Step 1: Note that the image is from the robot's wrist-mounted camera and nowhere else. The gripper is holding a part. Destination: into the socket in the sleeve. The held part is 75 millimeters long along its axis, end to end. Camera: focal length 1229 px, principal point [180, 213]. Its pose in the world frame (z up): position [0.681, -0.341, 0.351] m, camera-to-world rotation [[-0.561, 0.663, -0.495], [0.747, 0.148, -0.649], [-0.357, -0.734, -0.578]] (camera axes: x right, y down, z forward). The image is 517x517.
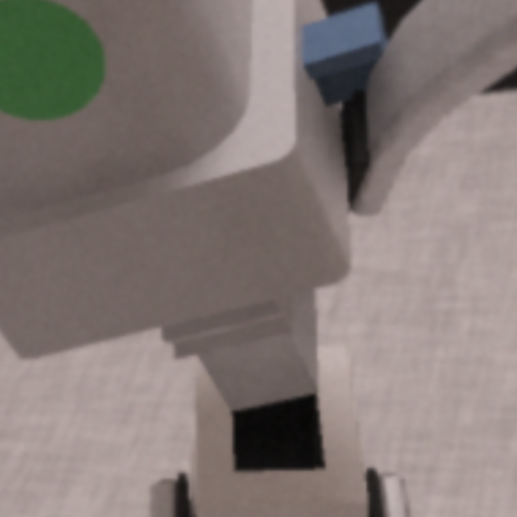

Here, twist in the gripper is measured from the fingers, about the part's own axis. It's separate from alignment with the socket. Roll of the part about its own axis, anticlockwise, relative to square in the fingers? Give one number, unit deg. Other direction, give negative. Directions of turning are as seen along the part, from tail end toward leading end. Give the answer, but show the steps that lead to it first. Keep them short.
Across its leading end, its midline runs from [236, 362] to [317, 344]
Square in the fingers, that would run from [236, 364] to [317, 341]
So it's rolled about 4° clockwise
Final answer: -4
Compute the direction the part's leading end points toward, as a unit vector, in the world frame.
[-0.05, 0.01, -1.00]
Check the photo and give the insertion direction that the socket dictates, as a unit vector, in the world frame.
[0.16, -0.27, -0.95]
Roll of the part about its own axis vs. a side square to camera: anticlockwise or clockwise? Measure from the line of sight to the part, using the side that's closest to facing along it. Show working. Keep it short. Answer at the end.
Across its leading end, its midline runs from [236, 362] to [317, 344]
Square to the camera, that would run from [239, 373] to [314, 333]
So it's rolled about 21° clockwise
Final answer: Clockwise
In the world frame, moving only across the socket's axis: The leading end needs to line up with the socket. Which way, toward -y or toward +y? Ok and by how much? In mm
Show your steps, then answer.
Move to the right ≈ -0.1 mm, along [-0.52, 0.80, -0.31]
Move away from the viewer ≈ 0.0 mm, along [-0.84, -0.54, 0.02]
y: -0.1 × 0.8 + 0.0 × -0.54 = -0.1 mm
Final answer: 0.1 mm -y
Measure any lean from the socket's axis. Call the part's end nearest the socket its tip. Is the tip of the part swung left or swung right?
It's swung right.
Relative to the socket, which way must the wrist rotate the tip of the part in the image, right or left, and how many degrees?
Left, 20 degrees
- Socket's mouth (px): [276, 419]
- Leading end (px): [276, 353]
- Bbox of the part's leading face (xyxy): [234, 299, 318, 411]
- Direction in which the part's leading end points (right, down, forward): [0.39, 0.70, 0.59]
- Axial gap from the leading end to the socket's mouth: 13.8 mm
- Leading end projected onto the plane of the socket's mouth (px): [276, 419]
